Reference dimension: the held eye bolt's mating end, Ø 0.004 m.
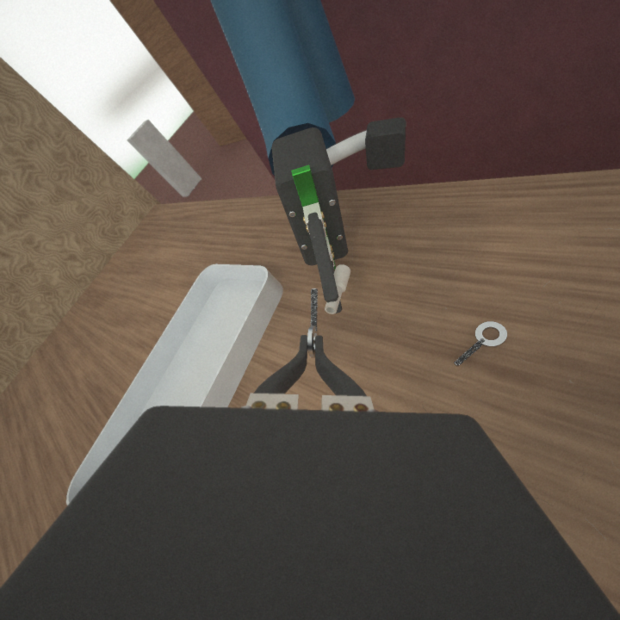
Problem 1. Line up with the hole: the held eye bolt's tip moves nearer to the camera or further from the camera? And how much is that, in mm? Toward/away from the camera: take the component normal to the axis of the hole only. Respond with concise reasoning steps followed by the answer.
Tip at (314, 289), hole at (330, 310)
Gap along the axis ≈ 3.4 mm
Pushed straight in, it lands at (316, 285)
Its miss has a component of 18.9 px nearer to the camera
Scale that way ≈ 1.1 px/mm
Offset = 18.9 / 1.1 = 17.2 mm
Answer: Further, 17.2 mm

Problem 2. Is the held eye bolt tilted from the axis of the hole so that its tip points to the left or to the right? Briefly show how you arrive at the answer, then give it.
Tip at (314, 289)
30 mm back along its center line: (313, 343)
If it were straight, that would be at (297, 332)
The difference has a component of 18.2 px to the right
At about 1.96 px/mm, that's 18.2 / 1.96 = 9.3 mm
Its tail end leans asin(9.3 / 30) = 18° that way, so its tip points to the left
Answer: Left

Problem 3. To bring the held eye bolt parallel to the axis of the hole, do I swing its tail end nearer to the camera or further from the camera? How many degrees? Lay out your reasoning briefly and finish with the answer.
If it were straight, the held eye bolt would be seen about 49° from end-on
It's seen about 71° from end-on
Its tail end leans 71 - 49 = 22° further from the camera, so its tip points nearer to the camera
Answer: Nearer, 22°

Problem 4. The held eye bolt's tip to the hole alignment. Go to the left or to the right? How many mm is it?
Right, 12.7 mm
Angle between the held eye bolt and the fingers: 55°
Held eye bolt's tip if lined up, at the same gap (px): (329, 314)
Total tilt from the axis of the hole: 28°
